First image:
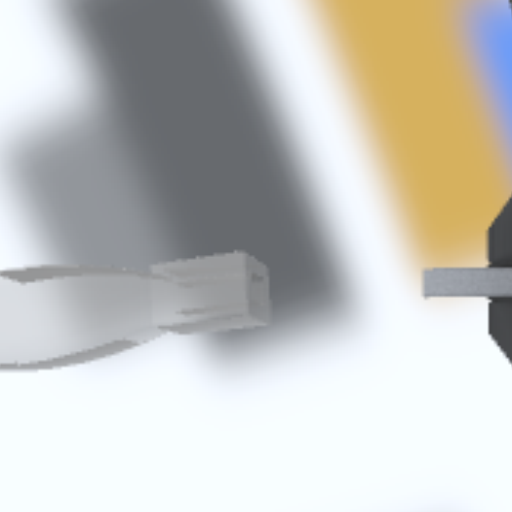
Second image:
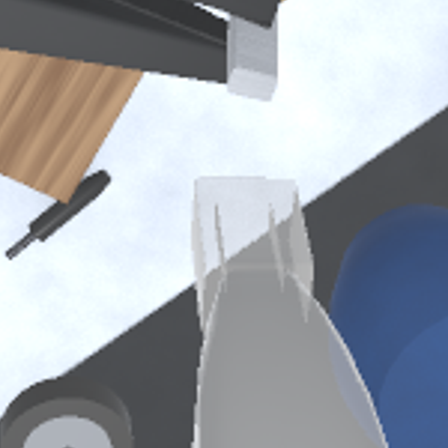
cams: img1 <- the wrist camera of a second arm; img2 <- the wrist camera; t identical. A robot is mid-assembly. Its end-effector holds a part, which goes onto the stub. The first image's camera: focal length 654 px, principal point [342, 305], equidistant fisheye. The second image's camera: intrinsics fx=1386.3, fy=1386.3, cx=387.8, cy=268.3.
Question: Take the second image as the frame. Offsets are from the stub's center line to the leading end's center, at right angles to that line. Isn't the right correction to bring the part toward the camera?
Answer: No

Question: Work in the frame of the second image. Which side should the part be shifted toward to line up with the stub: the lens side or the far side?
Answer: the far side

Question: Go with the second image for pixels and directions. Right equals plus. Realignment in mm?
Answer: 1.2 mm

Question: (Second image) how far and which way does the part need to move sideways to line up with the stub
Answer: 1.2 mm right

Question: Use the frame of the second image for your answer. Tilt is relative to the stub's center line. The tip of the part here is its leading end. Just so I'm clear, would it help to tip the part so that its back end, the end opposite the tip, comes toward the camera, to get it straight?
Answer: No

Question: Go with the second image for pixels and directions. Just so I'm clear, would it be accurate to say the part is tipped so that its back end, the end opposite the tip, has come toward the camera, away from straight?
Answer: Yes

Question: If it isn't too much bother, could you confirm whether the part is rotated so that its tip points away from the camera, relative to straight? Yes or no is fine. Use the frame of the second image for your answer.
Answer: Yes

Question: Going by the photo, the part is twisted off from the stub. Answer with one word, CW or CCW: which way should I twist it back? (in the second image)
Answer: CW

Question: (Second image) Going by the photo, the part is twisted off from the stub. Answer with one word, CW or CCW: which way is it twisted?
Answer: CCW

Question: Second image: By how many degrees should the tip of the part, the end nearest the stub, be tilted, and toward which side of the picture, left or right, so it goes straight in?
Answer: 6.2° to the right
